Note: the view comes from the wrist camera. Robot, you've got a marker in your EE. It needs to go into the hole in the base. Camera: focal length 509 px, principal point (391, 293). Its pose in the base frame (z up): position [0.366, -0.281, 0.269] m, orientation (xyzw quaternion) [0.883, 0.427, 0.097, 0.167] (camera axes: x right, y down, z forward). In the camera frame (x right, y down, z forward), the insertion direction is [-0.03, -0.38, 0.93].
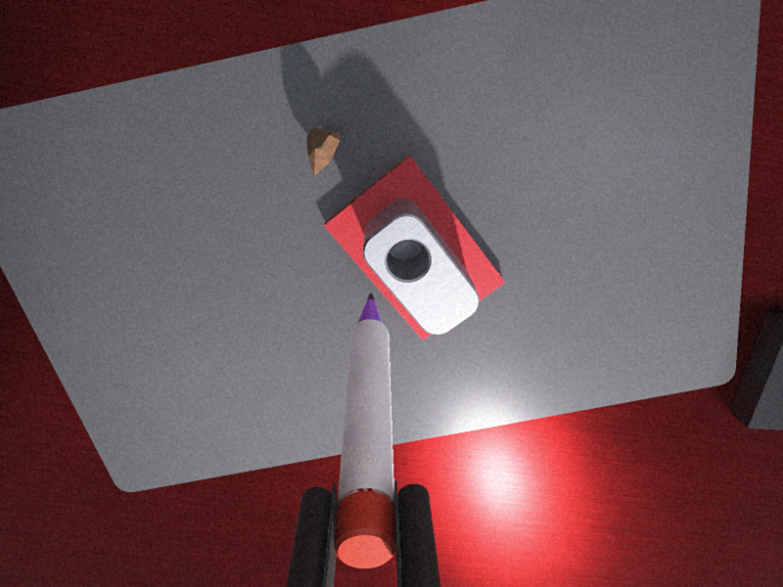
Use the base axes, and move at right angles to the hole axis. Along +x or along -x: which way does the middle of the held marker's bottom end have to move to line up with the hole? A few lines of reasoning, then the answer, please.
Move right ≈ 17.9 mm, along [0.56, 0.83, 0.00]
Move to the far side ≈ -7.3 mm, along [0.83, -0.56, 0.00]
x: 17.9 × 0.56 + -7.3 × 0.83 = 4.0 mm
So: +x
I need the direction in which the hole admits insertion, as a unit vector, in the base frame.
[0.00, 0.00, -1.00]
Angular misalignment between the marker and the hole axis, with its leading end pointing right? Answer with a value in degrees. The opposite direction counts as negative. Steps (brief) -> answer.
Leading end at (370, 294)
50 mm back along its center line: (369, 365)
If it were straight, that would be at (369, 349)
The difference has a component of 2.0 px left
At about 2.87 px/mm, that's 2.0 / 2.87 = 0.7 mm
Its rear end leans asin(0.7 / 50) = 1° that way, so its leading end points right
So: 1
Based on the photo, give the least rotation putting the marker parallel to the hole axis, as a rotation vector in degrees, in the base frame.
[-5, -6, 0]
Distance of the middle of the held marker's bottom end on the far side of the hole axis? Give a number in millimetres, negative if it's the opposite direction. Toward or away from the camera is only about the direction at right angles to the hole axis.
7.3
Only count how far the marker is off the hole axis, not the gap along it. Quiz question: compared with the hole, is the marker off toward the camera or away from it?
Away from it
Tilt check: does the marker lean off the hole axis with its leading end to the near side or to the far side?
near side
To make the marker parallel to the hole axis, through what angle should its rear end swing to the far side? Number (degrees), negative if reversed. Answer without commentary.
-7
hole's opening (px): (408, 260)
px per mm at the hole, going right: 2.1
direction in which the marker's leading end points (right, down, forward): [-0.02, -0.49, 0.87]
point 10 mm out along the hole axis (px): (409, 267)
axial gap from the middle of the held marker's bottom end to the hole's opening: 20.4 mm
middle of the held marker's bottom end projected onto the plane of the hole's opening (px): (371, 278)
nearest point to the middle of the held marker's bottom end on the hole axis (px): (410, 275)
